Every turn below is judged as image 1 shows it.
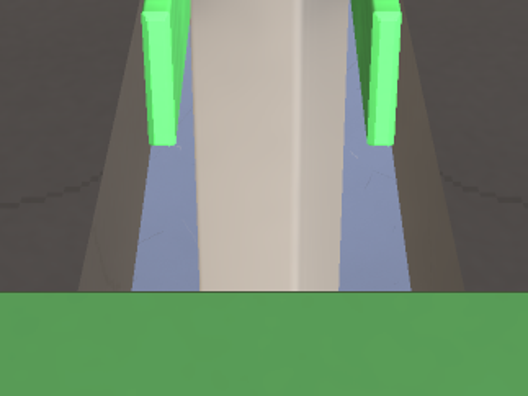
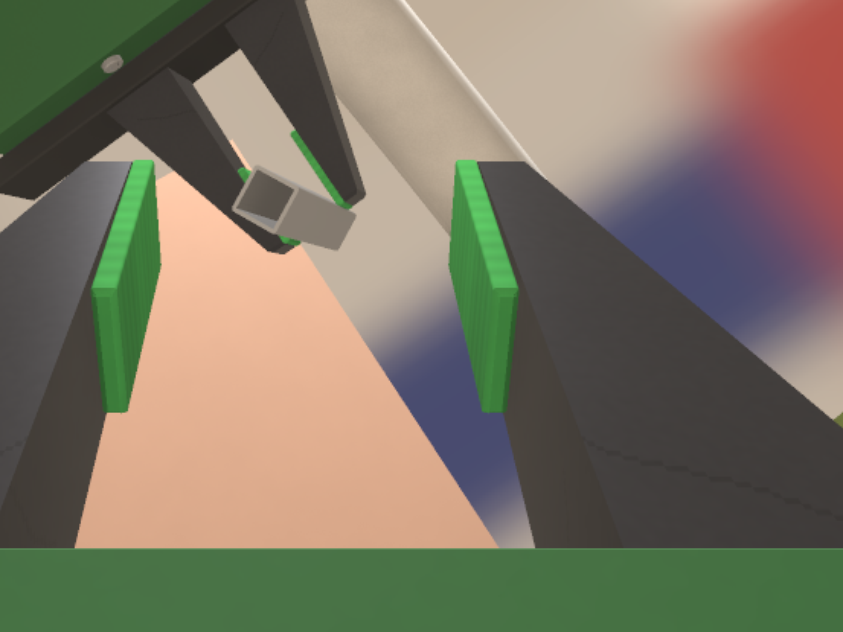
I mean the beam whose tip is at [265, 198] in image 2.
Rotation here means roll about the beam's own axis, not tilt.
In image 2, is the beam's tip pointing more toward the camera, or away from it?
toward
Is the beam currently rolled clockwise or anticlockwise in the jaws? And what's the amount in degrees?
clockwise, 27 degrees
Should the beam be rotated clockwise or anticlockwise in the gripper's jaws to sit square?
anticlockwise
